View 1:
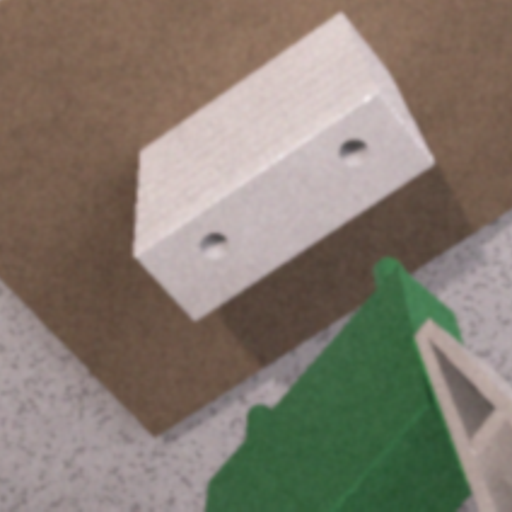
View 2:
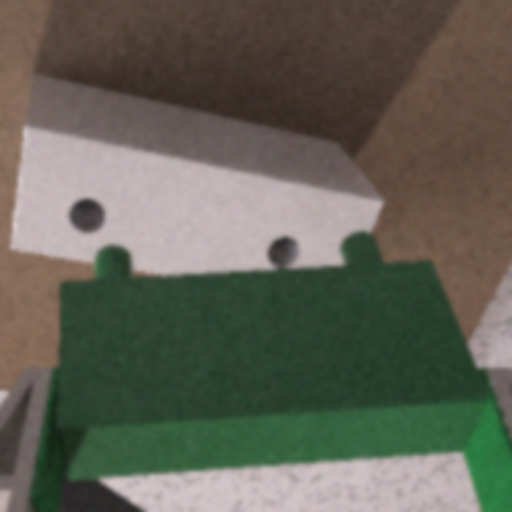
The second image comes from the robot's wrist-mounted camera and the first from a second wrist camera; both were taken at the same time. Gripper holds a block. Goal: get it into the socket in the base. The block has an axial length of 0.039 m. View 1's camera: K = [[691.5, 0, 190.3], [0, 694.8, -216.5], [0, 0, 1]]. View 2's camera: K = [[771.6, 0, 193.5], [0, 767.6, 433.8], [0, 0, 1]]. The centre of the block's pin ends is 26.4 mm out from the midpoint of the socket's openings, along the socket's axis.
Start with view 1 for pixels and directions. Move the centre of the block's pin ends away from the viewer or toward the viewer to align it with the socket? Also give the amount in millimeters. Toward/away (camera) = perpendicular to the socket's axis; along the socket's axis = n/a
9.7 mm toward
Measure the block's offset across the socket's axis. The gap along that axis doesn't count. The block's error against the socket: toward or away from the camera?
Away
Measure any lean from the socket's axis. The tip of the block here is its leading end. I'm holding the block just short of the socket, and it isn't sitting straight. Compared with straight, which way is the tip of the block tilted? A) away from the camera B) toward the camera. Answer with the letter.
A
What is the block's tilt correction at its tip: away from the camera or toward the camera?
The tip needs 12° toward the camera.
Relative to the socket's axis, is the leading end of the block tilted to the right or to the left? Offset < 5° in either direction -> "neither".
Right
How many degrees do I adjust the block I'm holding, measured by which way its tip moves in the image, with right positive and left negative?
-7°
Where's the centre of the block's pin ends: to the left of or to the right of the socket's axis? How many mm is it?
2.3 mm right
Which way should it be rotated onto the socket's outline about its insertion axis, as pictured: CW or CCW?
CW
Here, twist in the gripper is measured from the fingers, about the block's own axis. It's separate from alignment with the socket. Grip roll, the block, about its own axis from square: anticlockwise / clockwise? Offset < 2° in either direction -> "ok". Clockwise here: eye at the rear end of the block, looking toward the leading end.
ok
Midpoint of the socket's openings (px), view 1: (283,199)
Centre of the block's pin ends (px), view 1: (324,344)
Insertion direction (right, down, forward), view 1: [-0.02, -0.19, 0.98]
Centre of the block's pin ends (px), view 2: (236,250)
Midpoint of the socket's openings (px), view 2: (189,234)
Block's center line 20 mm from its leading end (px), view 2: (253,338)
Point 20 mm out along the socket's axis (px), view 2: (203,283)
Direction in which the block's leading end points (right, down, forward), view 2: [-0.09, -0.79, 0.60]
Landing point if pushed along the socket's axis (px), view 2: (212,189)
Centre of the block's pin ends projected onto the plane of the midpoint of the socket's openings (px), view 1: (300,233)
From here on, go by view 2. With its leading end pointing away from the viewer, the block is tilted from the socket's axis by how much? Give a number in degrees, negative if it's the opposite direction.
-12
